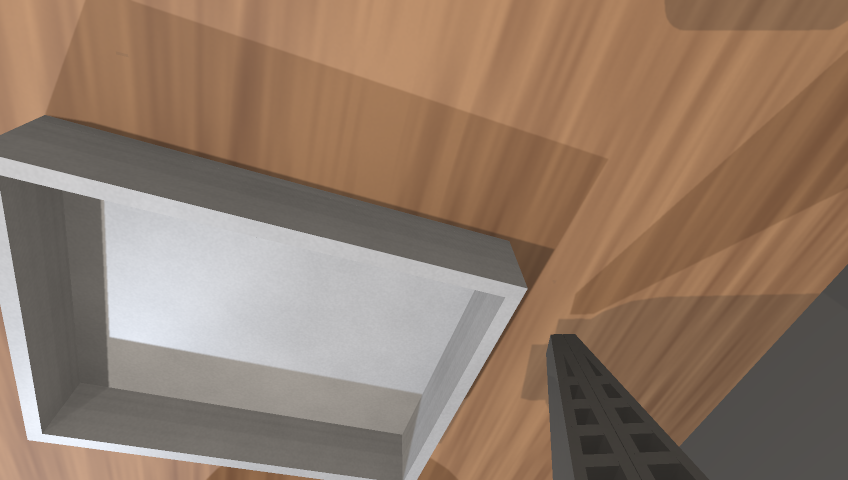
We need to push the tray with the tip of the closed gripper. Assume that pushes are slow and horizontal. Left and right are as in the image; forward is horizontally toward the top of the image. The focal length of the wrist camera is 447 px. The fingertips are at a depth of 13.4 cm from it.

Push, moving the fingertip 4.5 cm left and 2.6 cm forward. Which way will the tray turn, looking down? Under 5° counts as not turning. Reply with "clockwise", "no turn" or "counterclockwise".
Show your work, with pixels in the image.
The push goes from [560, 343] to [408, 280].
In the image, it goes mostly left.
The center of mass is at [268, 331]. Projected to the push's height, it's at [267, 335].
The push's line passes above the center of mass.
Pushing left, above the center of mass, turns it counterclockwise.
Answer: counterclockwise

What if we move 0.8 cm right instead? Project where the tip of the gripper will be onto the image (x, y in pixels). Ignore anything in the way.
[586, 342]
